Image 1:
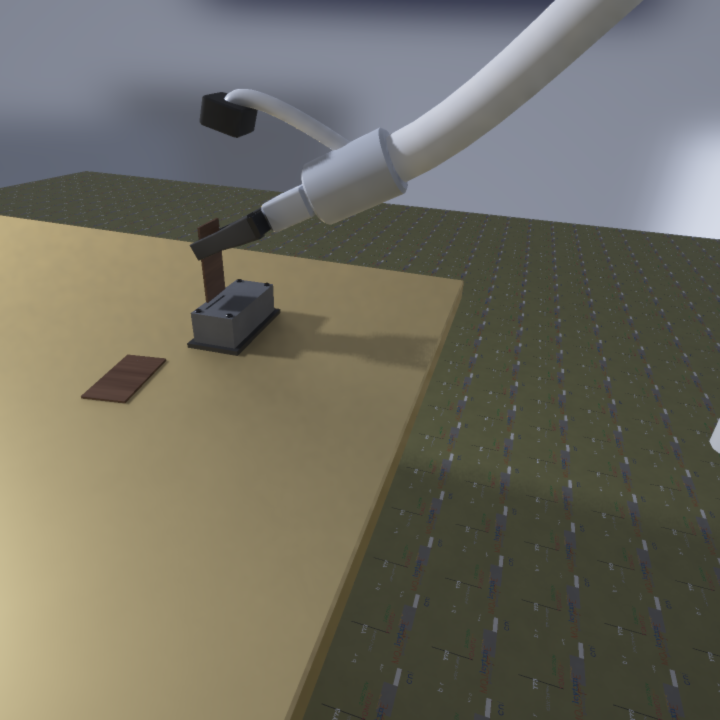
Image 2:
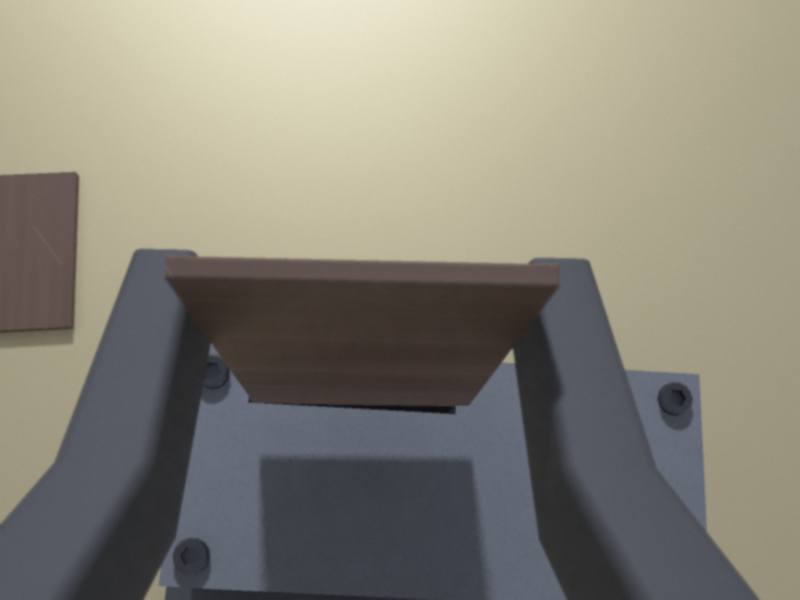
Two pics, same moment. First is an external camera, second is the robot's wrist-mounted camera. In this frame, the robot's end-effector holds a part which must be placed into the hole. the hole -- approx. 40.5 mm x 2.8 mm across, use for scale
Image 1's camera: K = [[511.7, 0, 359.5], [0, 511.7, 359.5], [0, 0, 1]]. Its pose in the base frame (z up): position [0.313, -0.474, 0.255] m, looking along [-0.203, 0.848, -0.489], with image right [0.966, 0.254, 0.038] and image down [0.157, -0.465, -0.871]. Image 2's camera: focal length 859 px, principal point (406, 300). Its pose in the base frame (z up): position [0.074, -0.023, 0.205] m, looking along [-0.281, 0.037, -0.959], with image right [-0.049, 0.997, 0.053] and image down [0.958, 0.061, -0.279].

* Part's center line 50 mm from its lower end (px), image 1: (211, 249)
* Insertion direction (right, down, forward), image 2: [-0.05, 0.28, 0.96]
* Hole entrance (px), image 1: (215, 302)
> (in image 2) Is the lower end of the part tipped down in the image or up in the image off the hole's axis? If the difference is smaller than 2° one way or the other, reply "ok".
ok
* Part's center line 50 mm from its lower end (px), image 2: (363, 334)
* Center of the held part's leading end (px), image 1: (216, 295)
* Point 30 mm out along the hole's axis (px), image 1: (212, 275)
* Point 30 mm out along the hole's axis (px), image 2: (351, 370)
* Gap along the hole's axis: 6.7 mm
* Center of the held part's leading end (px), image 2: (362, 398)
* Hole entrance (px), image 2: (352, 401)
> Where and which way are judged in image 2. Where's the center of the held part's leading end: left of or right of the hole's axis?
Right
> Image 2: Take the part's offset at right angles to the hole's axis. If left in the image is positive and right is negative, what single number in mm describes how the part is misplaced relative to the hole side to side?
-1.8 mm
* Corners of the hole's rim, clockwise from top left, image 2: (249, 388), (456, 400), (455, 414), (247, 402)
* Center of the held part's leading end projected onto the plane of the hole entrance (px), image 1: (216, 301)
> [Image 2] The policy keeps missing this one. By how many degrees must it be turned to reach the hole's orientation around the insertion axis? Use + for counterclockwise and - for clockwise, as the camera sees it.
-2°
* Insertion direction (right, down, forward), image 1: [-0.04, 0.87, 0.49]
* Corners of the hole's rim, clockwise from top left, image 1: (204, 309), (223, 295), (225, 295), (206, 309)
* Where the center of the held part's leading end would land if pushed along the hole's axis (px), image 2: (361, 404)
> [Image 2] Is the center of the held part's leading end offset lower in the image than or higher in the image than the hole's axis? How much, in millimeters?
Lower, 0.5 mm
